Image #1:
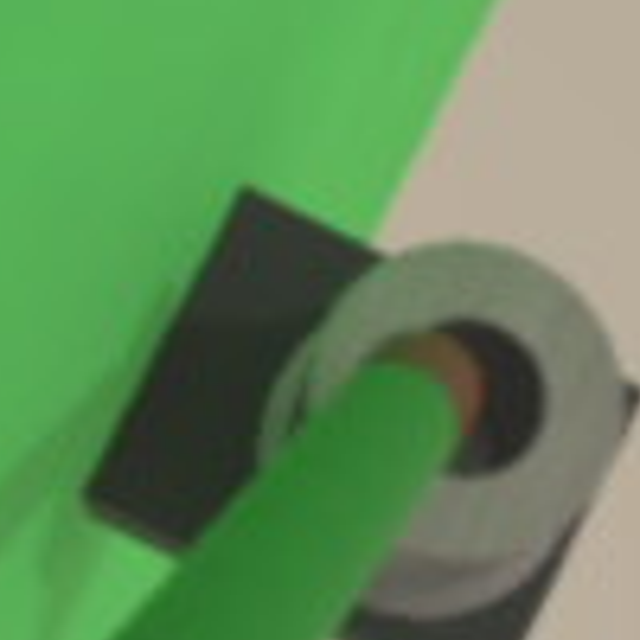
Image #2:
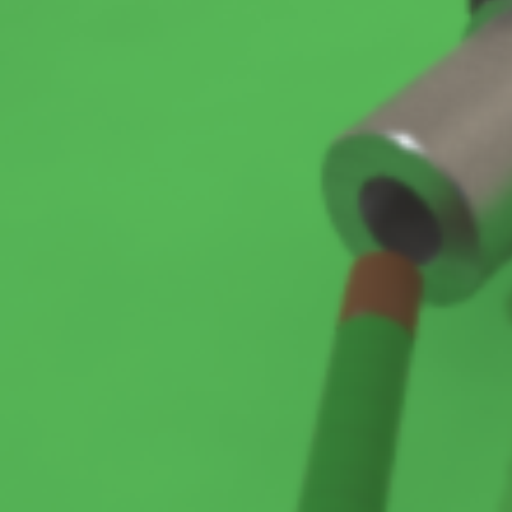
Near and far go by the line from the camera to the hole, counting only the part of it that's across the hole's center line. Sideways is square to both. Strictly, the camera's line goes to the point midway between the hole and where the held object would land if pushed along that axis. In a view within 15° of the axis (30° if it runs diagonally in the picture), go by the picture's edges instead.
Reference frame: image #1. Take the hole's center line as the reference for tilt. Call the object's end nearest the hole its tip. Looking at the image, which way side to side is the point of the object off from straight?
Right
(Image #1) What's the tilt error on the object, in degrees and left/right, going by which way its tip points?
17° right
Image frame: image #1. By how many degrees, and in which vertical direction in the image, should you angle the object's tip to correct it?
23° down
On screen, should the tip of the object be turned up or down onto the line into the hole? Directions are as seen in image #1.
down
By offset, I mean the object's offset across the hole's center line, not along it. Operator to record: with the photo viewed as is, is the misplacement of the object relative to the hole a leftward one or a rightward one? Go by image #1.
Leftward
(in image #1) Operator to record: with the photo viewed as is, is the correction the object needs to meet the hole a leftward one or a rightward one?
Rightward
